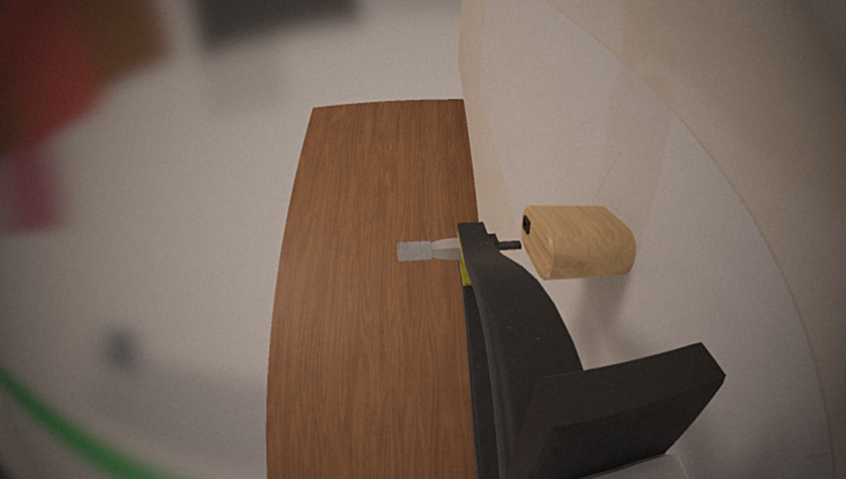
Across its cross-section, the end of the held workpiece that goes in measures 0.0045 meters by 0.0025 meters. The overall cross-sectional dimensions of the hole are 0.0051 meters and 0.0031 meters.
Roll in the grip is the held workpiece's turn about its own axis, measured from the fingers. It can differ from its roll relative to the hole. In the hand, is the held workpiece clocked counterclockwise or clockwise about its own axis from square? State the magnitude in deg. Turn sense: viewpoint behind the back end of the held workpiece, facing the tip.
Can't tell exactly from this view: somewhere between 10° clockwise and 39° counterclockwise. I'd look again from closer, or from another side.
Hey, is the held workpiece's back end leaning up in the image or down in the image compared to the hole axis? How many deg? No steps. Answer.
2° down
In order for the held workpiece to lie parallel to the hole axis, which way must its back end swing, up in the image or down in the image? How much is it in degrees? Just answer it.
2° up
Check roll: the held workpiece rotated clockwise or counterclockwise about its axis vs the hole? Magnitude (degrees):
Unclear from this view: somewhere between 24° clockwise and 26° counterclockwise. I'd look again from closer, or from another side.
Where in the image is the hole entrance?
(524, 224)
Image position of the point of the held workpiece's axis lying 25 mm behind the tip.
(468, 247)
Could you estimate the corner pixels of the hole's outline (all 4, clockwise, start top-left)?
(523, 219), (526, 224), (526, 230), (523, 225)
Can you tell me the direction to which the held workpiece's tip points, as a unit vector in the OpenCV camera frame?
[1.00, -0.06, -0.03]
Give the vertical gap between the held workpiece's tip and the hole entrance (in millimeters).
1.7
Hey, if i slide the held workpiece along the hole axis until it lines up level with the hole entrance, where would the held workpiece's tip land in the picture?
(524, 244)
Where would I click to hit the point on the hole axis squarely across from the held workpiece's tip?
(521, 224)
